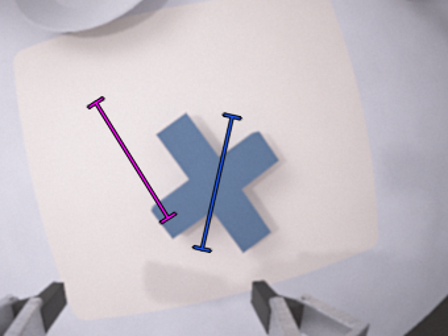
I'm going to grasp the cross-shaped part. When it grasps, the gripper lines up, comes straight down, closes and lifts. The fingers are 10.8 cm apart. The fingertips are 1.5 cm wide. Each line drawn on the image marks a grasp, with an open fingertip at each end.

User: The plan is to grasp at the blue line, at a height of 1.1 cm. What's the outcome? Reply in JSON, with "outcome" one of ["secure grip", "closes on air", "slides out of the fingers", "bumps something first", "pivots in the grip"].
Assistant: {"outcome": "secure grip"}
